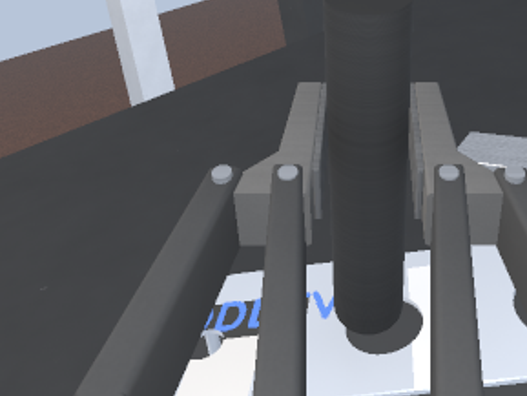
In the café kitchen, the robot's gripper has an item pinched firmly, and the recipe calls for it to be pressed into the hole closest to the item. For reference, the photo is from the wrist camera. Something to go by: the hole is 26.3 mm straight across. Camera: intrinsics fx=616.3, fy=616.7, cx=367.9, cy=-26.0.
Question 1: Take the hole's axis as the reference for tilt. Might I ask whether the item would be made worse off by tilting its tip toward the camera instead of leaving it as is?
No

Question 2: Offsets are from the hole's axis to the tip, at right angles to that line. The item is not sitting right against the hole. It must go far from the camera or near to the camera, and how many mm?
Near to the camera, by 3 mm.

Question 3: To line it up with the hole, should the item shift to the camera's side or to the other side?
the camera's side

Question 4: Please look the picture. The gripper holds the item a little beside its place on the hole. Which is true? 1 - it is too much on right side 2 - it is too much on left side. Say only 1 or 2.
2

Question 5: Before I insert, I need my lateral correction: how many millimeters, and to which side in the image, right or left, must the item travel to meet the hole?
4 mm, right

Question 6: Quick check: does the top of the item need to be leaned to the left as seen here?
Yes.

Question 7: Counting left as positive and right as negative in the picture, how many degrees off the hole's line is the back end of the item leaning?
-7°

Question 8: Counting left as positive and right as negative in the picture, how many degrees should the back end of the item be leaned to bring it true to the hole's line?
7°
